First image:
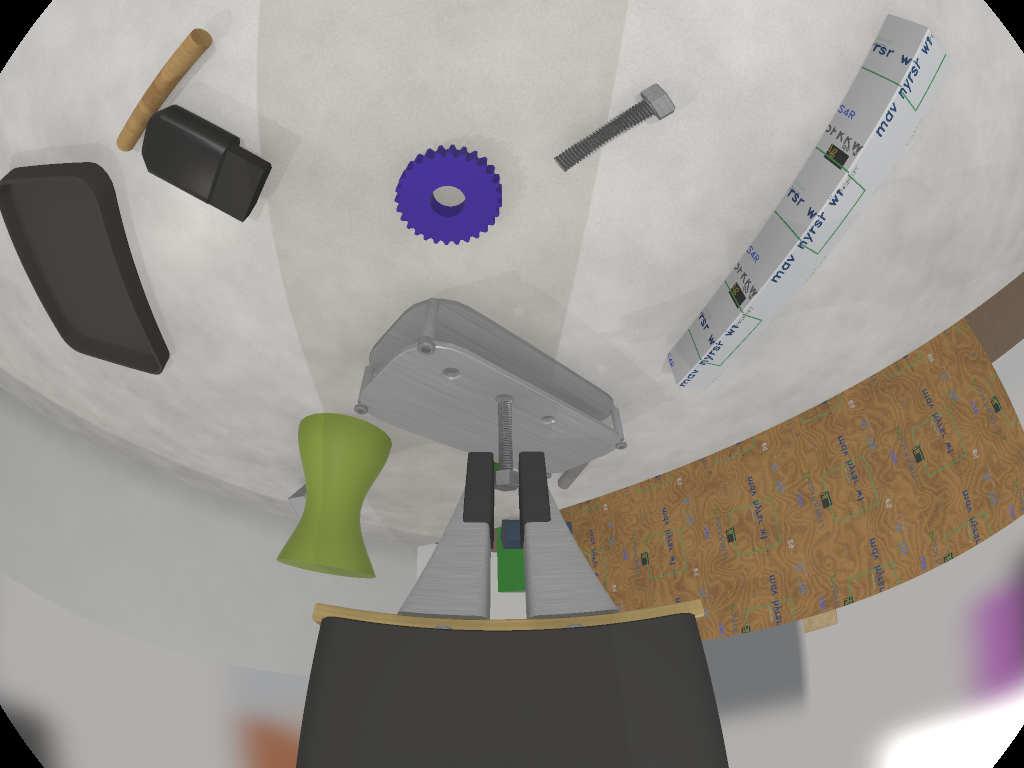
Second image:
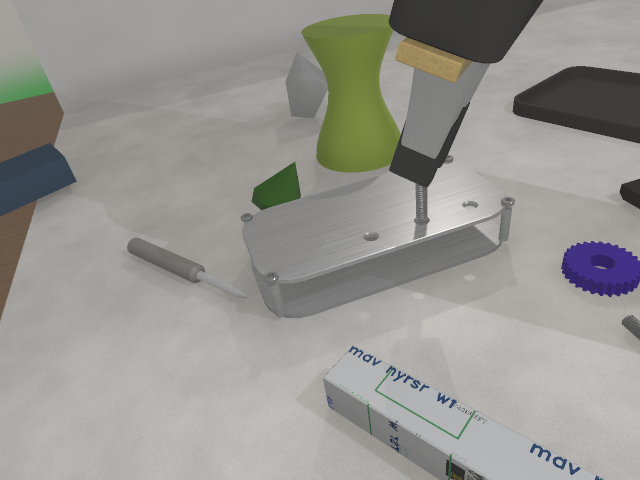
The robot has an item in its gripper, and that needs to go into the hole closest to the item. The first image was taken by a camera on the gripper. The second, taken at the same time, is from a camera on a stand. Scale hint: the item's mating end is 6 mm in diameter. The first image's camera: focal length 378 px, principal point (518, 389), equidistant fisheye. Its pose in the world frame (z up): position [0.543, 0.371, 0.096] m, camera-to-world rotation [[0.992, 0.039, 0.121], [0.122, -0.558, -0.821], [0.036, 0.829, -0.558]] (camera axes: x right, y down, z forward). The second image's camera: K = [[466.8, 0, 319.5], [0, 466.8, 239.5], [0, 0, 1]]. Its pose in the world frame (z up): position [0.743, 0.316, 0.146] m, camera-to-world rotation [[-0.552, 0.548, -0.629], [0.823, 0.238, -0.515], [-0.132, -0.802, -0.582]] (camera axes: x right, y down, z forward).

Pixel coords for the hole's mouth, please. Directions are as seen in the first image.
(504, 399)
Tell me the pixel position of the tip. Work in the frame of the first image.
(504, 402)
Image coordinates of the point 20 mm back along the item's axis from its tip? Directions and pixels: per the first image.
(505, 444)
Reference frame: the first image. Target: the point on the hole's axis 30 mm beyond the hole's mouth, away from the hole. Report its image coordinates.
(505, 462)
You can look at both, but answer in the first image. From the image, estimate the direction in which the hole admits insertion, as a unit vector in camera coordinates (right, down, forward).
[-0.04, -0.83, 0.56]
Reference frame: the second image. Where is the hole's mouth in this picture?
(421, 220)
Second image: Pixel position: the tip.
(421, 217)
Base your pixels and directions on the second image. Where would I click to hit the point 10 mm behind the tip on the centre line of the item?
(421, 200)
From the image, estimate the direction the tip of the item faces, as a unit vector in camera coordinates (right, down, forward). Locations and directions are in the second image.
[0.14, 0.80, 0.58]
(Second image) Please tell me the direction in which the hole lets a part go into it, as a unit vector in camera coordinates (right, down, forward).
[0.13, 0.80, 0.58]
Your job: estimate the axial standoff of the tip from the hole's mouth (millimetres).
1.9
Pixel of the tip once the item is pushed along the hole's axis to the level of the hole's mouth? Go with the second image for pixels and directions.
(421, 220)
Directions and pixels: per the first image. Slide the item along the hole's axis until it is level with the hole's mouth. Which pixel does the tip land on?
(504, 399)
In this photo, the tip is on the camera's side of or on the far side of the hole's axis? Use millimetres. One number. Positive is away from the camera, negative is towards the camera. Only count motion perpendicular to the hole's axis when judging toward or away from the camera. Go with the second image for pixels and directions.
-0.2
